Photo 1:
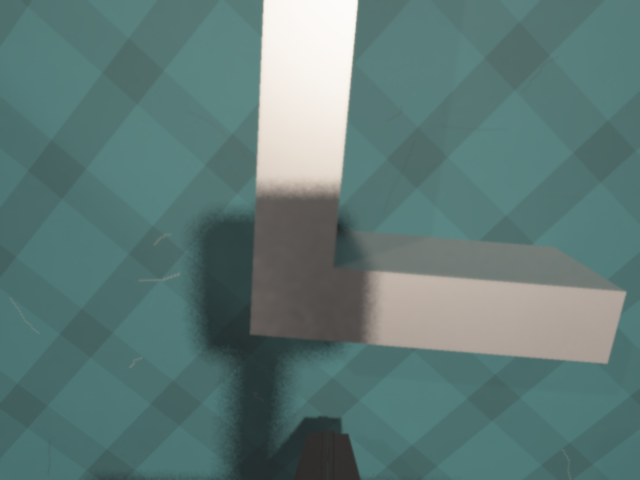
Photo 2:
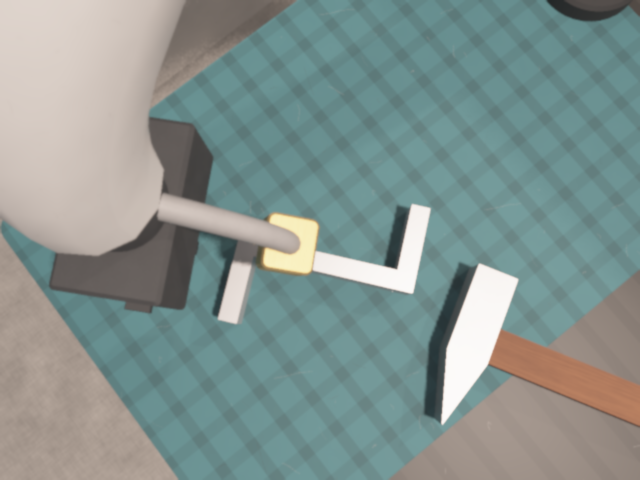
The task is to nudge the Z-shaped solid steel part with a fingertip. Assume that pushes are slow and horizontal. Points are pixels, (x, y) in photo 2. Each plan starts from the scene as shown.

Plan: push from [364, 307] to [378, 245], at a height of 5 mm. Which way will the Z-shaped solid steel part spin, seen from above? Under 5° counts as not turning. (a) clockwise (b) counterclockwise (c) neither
b

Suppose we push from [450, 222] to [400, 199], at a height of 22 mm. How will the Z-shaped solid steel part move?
It slides, and turns counterclockwise by about 10° (seen from above).

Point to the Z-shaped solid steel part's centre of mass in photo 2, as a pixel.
[325, 265]

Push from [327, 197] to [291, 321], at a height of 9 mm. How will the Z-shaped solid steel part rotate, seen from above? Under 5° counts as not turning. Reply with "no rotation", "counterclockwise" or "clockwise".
counterclockwise

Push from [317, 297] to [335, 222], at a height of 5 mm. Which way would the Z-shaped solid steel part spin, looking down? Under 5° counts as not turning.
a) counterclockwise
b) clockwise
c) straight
c

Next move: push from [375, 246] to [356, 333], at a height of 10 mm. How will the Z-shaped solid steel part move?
It slides, and turns clockwise by about 35° (seen from above).

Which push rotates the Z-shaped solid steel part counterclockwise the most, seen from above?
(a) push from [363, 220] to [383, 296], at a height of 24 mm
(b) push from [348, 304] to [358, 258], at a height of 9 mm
(b)

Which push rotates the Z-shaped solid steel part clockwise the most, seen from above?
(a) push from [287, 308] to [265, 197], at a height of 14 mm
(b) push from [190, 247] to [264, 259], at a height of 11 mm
(a)

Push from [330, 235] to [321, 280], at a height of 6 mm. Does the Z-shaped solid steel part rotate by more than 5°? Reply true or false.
false

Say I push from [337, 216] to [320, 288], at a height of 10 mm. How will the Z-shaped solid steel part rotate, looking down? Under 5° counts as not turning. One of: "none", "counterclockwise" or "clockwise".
none

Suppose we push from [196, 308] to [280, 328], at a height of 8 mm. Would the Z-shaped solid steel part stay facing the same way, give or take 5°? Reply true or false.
false
